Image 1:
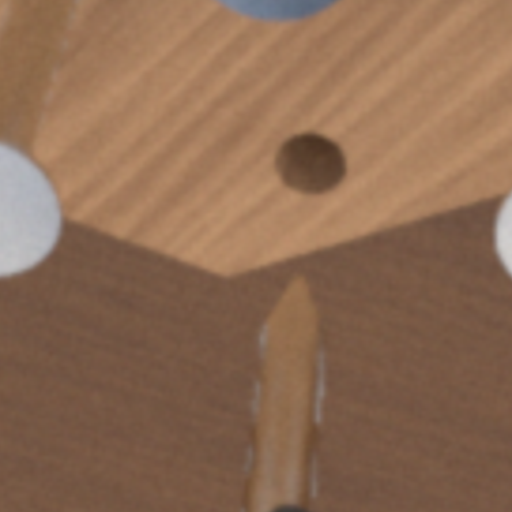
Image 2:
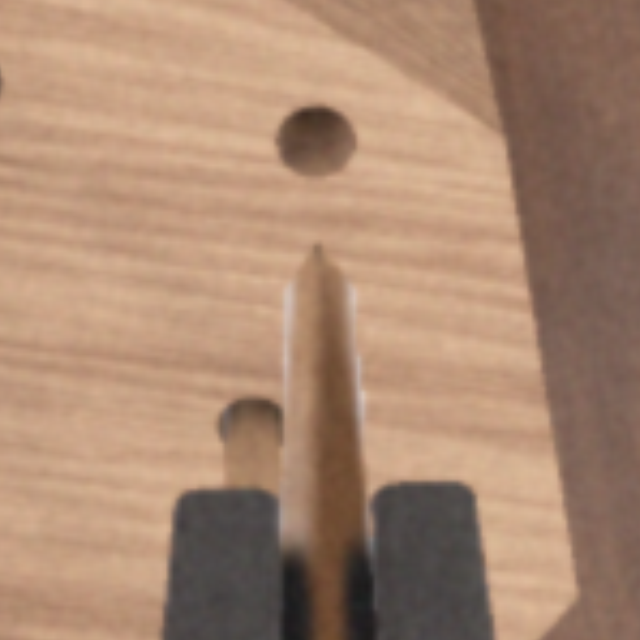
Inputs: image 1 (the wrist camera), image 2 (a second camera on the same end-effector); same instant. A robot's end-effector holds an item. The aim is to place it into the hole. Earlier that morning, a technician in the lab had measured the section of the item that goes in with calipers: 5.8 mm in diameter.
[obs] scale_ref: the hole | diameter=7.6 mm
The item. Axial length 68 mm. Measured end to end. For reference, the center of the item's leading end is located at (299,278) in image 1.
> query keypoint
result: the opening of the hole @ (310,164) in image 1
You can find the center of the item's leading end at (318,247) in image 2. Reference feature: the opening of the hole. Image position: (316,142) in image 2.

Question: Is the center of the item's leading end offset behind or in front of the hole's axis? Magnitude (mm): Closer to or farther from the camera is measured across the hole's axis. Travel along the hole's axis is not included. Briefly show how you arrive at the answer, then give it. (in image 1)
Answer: Image 1: tip at (299,278), hole at (310,164)
Image 2: tip at (318,247), hole at (316,142)
Let g be the gap along the axis, d the offset away from image 1's camera, and s the offset to the right in image 1
s ≈ 0.0 mm
In image 1 it looks 10.8 mm out along the axis: 0.54 g + 0.84 d = 10.8
In image 2 it looks 8.8 mm out along the axis: 0.44 g - 0.42 d - 0.8 s = 8.8
Solving: g = 20.0 mm, d = 0.0 mm
Final answer: 0.0 mm
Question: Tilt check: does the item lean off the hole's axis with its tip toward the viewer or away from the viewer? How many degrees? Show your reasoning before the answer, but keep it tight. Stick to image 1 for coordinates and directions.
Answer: If it were straight, the item would be seen about 36° from end-on
It's seen about 36° from end-on
Its tail end leans 36 - 36 = 0°
Final answer: 0 degrees
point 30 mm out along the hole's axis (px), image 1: (293,341)
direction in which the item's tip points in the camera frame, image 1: [0.00, -0.71, 0.70]
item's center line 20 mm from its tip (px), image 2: (322,377)
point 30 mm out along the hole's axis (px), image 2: (320,308)
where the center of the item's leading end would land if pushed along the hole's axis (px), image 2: (316,142)
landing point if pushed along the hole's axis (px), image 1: (310,164)
